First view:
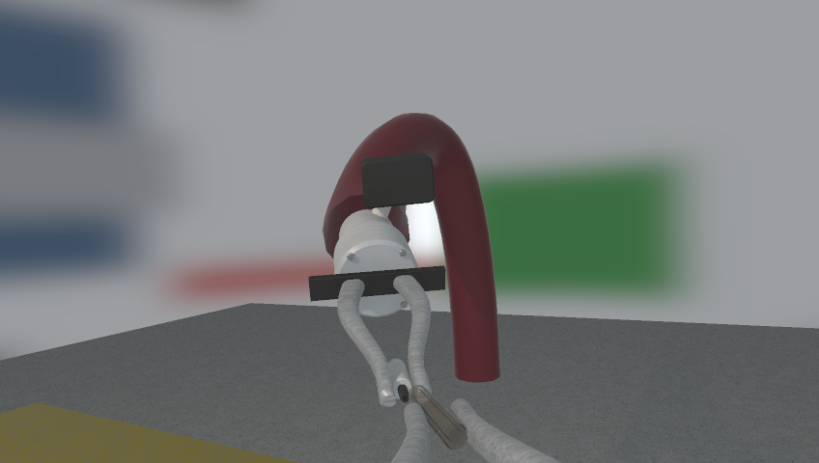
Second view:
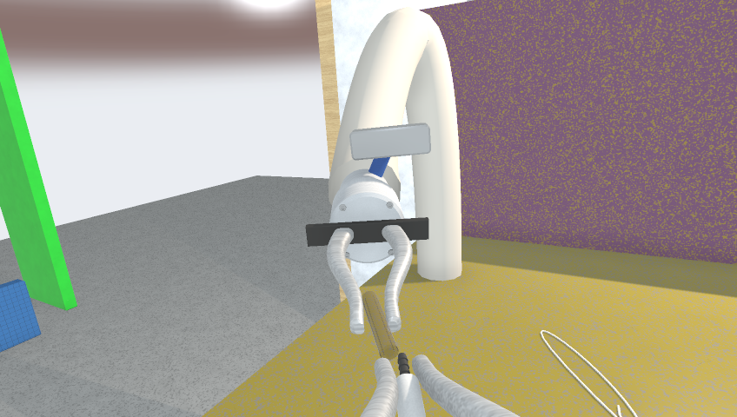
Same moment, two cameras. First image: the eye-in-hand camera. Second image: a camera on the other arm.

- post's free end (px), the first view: (405, 398)
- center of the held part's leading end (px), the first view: (417, 394)
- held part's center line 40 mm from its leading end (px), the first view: (449, 429)
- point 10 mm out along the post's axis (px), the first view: (407, 405)
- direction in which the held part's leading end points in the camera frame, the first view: [-0.23, 0.04, 0.97]
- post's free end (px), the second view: (402, 355)
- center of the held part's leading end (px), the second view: (389, 352)
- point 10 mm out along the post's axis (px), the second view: (399, 340)
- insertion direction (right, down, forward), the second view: [0.03, 0.36, -0.93]
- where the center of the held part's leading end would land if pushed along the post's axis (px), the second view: (389, 354)
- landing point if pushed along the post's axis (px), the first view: (417, 394)

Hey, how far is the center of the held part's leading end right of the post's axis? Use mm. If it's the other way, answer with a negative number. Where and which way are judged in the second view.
-5.2

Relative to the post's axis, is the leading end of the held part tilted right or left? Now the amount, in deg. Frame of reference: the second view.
right, 9°

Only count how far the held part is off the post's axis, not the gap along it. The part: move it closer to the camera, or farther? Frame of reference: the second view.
Farther

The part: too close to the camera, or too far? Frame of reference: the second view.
Too close

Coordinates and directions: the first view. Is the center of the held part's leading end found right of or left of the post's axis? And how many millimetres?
right, 5.5 mm
